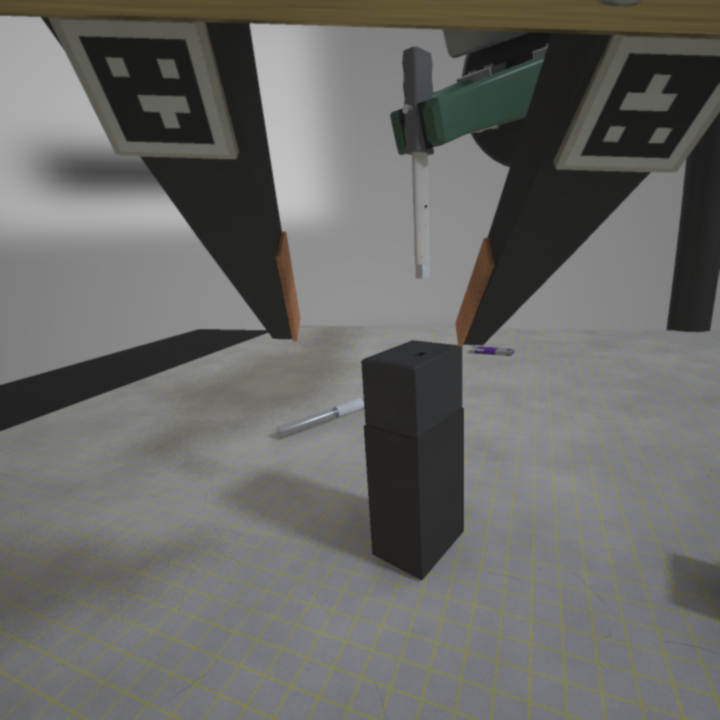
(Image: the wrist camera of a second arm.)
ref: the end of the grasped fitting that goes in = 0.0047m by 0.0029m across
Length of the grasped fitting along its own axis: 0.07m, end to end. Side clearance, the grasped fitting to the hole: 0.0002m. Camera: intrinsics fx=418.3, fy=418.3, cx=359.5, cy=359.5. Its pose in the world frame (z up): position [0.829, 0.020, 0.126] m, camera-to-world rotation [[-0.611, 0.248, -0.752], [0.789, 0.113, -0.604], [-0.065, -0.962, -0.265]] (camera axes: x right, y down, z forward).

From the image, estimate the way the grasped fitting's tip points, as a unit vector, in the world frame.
[0.00, 0.00, -1.00]
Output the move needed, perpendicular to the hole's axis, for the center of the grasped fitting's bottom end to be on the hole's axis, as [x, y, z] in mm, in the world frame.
[4.5, 0.5, 0.0]
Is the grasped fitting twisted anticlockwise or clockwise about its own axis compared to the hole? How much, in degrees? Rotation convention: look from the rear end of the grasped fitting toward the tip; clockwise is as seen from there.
Can't tell exactly from this view: somewhere between 27.0 deg clockwise and 8.0 deg anticlockwise. A closer look or another angle would help.
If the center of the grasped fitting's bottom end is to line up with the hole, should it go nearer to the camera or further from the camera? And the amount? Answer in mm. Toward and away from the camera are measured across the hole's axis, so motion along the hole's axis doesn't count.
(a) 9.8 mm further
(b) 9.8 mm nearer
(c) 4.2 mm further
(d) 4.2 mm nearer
d
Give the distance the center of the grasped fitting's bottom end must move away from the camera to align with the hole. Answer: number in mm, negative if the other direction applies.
-4.2
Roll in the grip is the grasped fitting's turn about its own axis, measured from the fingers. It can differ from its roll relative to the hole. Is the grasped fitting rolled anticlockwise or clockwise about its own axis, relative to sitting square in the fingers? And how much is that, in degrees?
Can't tell exactly from this view: somewhere between 16.0 deg clockwise and 19.0 deg anticlockwise. A closer look or another angle would help.
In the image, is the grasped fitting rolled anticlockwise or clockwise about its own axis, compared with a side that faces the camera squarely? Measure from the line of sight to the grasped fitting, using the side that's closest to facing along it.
Clockwise
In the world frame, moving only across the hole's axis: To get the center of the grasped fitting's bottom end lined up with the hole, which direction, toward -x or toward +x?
+x
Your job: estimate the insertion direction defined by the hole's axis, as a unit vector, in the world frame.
[0.00, 0.00, -1.00]
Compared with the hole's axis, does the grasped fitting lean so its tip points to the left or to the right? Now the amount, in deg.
0.0 deg
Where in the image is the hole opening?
[419, 354]
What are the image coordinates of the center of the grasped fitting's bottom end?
[422, 277]
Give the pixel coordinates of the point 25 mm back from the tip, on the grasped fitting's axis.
[421, 203]
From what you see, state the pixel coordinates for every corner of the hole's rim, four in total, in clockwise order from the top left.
[412, 355], [419, 352], [427, 353], [419, 356]
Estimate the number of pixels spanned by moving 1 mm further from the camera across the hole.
0.7
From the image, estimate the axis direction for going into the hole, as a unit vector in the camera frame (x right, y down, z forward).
[0.06, 0.96, 0.26]
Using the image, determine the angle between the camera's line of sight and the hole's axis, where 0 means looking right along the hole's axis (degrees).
75.1
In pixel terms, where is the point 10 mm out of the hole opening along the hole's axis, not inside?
[418, 327]
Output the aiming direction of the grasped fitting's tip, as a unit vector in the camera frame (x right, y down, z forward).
[0.06, 0.96, 0.26]
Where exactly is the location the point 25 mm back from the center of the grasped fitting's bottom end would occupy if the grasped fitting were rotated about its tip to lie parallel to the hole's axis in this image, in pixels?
[421, 203]
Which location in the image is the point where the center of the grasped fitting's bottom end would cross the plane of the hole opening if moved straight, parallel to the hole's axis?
[424, 351]
